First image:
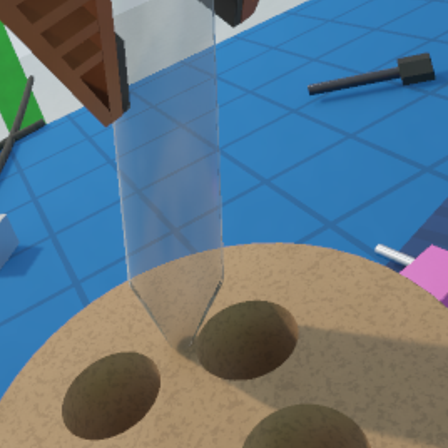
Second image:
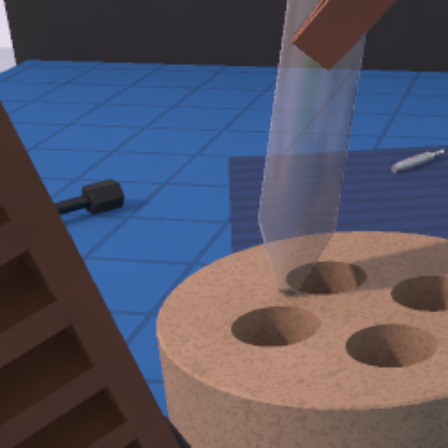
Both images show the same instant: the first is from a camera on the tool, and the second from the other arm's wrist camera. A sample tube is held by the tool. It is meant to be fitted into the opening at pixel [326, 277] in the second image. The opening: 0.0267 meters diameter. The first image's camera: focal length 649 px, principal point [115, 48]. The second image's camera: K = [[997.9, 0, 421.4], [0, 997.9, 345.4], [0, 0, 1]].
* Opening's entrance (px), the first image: [246, 337]
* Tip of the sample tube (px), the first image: [180, 341]
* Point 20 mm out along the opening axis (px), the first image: [222, 274]
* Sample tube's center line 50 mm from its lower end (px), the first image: [169, 176]
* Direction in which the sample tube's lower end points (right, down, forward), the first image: [0.09, 0.94, 0.34]
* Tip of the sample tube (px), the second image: [286, 291]
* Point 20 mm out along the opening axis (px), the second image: [323, 220]
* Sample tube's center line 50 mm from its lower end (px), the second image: [309, 134]
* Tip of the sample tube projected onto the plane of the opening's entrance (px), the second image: [286, 294]
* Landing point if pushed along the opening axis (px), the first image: [181, 344]

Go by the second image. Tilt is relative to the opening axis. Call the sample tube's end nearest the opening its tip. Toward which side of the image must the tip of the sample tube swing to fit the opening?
Right

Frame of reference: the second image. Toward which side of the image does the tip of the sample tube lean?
Left

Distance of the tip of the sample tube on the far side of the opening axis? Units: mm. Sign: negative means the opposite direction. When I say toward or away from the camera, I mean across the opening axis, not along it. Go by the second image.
-11.6

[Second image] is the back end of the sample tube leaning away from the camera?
yes

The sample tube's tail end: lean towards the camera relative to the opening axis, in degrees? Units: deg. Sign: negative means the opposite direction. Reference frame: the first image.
6

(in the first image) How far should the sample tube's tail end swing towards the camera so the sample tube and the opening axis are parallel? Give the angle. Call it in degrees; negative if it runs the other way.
-6
